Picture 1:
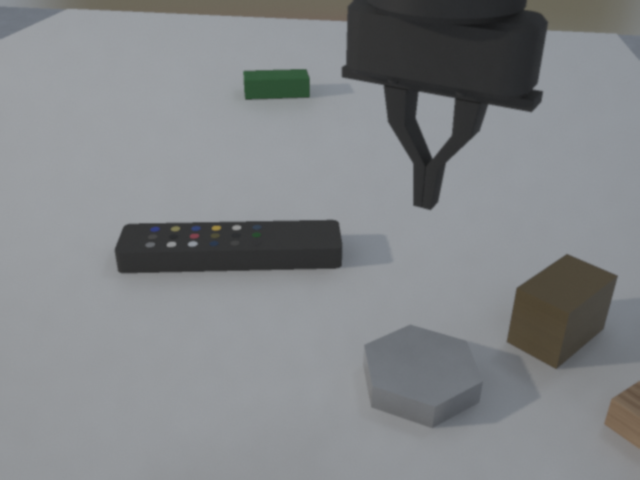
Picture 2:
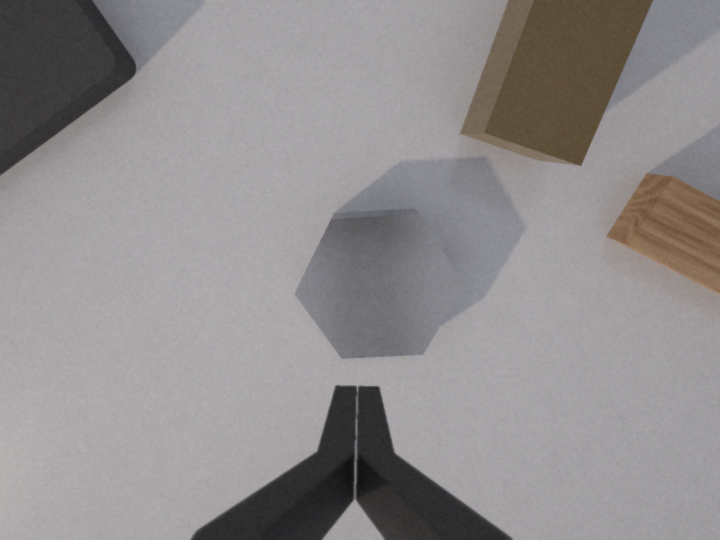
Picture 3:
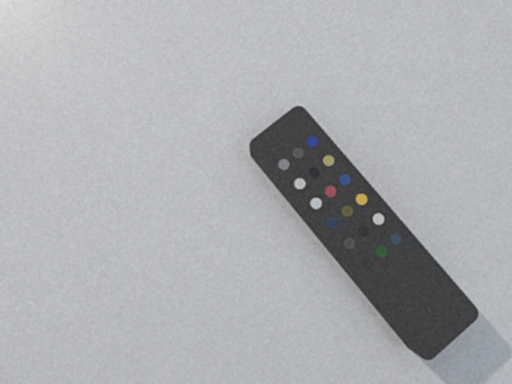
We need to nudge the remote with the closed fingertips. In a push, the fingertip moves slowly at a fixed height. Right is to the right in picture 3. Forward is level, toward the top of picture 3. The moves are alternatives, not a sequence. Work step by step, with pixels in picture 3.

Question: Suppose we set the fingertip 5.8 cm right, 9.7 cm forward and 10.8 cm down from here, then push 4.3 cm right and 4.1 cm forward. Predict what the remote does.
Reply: Center of mass: (355, 226)
Path: (392, 367) to (457, 297)
Looking along the push, its line passes 7.4 cm right of the center of mass.
Pushing on the right turns it counterclockwise.
Answer: It slides, and turns counterclockwise by about 25° (seen from above).

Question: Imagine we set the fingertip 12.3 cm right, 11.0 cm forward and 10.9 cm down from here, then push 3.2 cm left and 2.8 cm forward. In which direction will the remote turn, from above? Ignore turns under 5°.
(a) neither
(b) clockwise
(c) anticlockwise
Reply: Center of mass: (355, 226)
Path: (496, 343) to (441, 297)
The line of the push goes through the center of mass.
That leaves almost no lever to turn it.
Answer: a

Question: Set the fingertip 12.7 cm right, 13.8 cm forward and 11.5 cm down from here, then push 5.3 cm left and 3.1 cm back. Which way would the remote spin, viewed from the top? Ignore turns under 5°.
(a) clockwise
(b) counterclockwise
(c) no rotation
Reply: Center of mass: (355, 226)
Path: (491, 296) to (411, 345)
Looking along the push, its line passes 8.2 cm left of the center of mass.
Pushing on the left turns it clockwise.
Answer: a

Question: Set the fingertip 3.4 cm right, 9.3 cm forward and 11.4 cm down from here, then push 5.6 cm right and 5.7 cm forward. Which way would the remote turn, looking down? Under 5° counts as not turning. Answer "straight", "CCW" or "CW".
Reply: Center of mass: (355, 226)
Path: (350, 370) to (432, 276)
Looking along the push, its line passes 5.8 cm right of the center of mass.
Pushing on the right turns it counterclockwise.
Answer: CCW

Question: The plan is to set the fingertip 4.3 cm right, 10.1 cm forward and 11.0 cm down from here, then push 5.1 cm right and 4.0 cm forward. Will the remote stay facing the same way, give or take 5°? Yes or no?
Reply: Center of mass: (355, 226)
Path: (366, 358) to (443, 290)
Looking along the push, its line passes 6.5 cm right of the center of mass.
Pushing on the right turns it counterclockwise.
Answer: No
